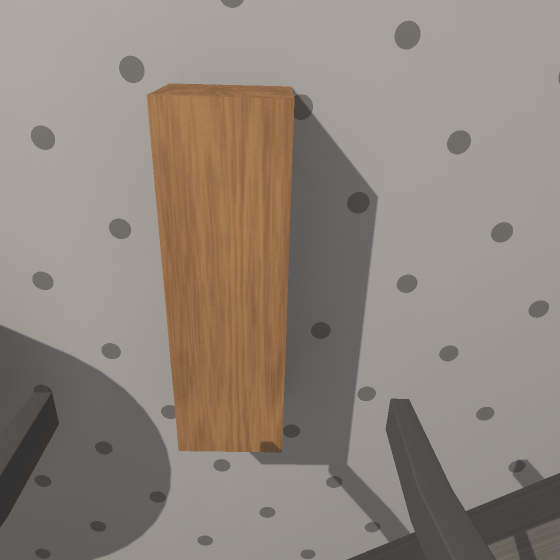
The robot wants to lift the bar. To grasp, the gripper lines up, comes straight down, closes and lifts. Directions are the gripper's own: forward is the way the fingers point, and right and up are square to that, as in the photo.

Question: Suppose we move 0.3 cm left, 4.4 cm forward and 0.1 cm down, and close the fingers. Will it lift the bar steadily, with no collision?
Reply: No.

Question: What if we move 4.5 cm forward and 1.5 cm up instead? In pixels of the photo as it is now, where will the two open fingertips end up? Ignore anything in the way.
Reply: (109, 261) and (362, 267)

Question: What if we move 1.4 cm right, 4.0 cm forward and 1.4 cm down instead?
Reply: (160, 357) and (400, 361)

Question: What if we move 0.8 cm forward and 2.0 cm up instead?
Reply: (54, 312) and (391, 318)
